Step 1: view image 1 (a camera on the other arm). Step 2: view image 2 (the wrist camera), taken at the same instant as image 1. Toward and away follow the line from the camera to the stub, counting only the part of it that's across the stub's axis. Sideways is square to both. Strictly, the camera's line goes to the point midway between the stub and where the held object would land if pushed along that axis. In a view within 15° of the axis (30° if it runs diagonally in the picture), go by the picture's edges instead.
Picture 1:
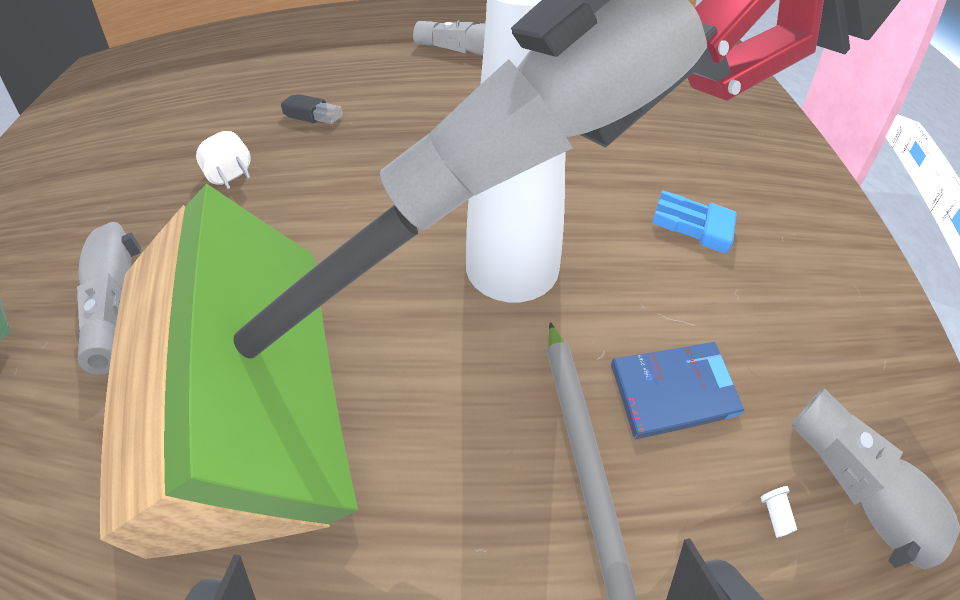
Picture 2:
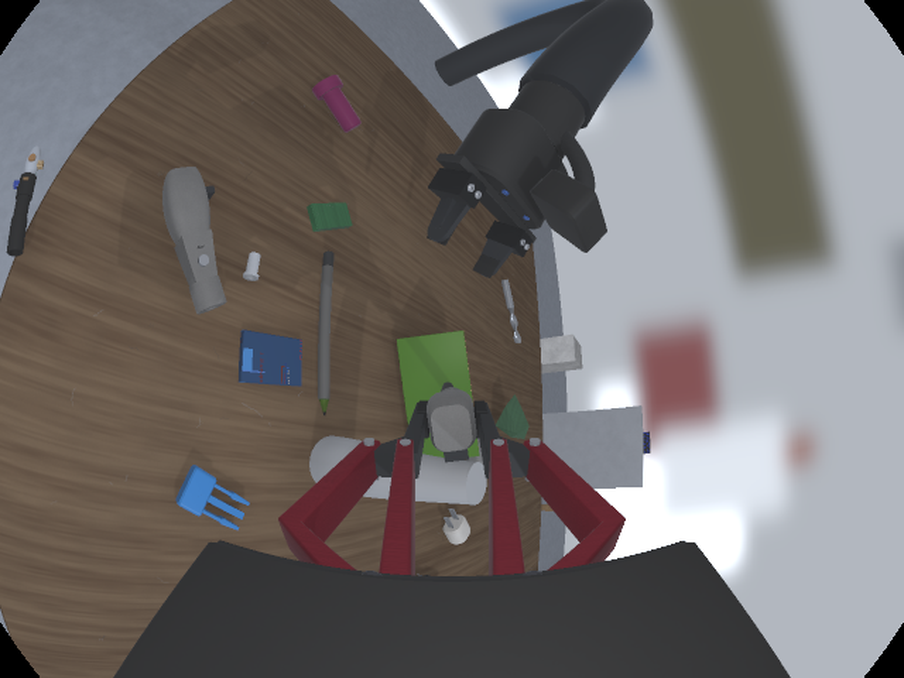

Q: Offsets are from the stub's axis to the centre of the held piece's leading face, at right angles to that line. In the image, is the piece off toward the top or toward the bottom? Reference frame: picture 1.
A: Top
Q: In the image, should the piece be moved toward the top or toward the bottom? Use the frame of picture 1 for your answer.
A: Bottom
